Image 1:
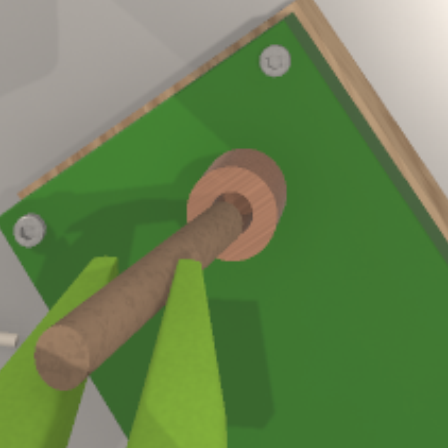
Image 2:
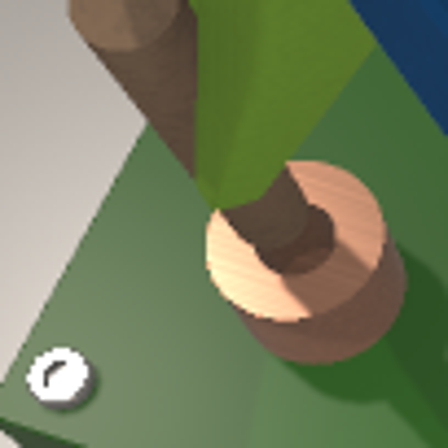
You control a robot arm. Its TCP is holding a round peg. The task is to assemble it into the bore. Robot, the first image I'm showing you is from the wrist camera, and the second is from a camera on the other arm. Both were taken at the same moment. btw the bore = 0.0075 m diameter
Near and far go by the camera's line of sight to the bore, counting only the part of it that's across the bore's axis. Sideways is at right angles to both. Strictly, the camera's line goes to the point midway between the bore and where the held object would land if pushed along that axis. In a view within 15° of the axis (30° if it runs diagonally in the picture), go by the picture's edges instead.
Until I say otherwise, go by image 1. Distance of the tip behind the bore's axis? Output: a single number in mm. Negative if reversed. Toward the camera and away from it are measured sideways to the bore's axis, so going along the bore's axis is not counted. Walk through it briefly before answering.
Image 1: tip at (223, 222), bore at (231, 213)
Image 2: tip at (269, 212), bore at (295, 238)
Let g be the gap along the axis, d the offset away from image 1's camera, and s the offset to the right in image 1
s ≈ -0.4 mm
In image 1 it looks 1.9 mm out along the axis: 0.36 g + 0.93 d = 1.9
In image 2 it looks 3.1 mm out along the axis: 0.45 g - 0.39 d + 0.81 s = 3.1
Solving: g = 7.0 mm, d = -0.7 mm
So: -0.7

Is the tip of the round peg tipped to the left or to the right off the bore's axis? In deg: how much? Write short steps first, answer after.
Tip at (223, 222)
50 mm back along its center line: (64, 355)
If it were straight, that would be at (129, 380)
The difference has a component of 68.3 px to the left
At about 9.08 px/mm, that's 68.3 / 9.08 = 7.5 mm
Its back end leans asin(7.5 / 50) = 9° that way, so its tip points to the right
So: 9° right
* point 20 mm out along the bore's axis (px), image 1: (205, 257)
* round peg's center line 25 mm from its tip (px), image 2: (209, 125)
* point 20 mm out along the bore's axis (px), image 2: (243, 144)
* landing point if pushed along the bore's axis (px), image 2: (287, 243)
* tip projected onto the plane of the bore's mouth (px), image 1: (231, 208)

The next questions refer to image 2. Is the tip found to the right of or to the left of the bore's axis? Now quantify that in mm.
0.9 mm left
